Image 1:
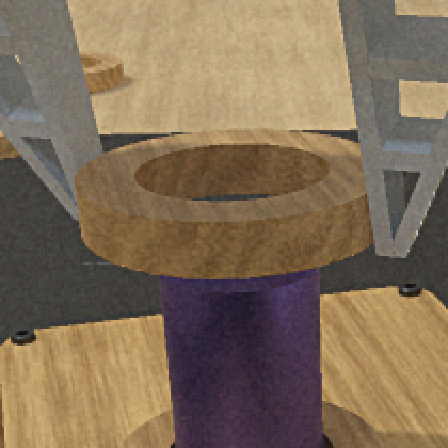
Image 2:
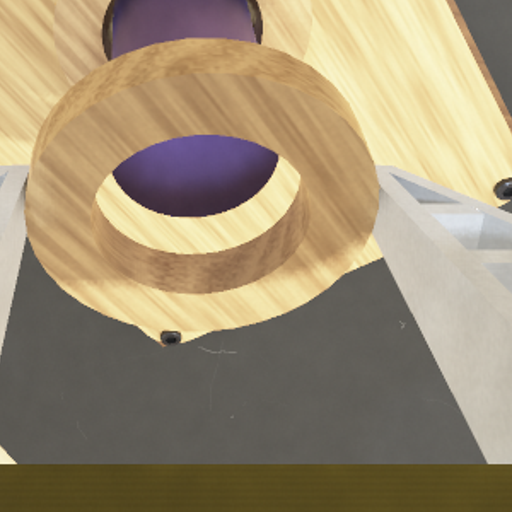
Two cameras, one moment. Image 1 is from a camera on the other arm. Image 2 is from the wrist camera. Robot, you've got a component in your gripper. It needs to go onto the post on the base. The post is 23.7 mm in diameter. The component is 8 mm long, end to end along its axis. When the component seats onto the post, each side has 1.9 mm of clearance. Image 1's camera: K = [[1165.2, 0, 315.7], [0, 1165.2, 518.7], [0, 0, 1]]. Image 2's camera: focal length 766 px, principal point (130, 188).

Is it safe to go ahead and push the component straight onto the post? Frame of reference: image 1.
Yes. It's lined up and straight, so push it straight on.
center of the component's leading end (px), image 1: (235, 223)
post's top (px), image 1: (238, 262)
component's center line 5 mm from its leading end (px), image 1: (233, 188)
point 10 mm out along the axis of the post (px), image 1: (234, 194)
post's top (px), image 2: (193, 155)
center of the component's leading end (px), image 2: (196, 182)
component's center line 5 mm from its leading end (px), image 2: (198, 207)
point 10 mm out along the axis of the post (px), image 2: (198, 204)
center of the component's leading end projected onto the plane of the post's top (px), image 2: (193, 154)
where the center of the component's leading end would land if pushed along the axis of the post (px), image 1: (238, 262)
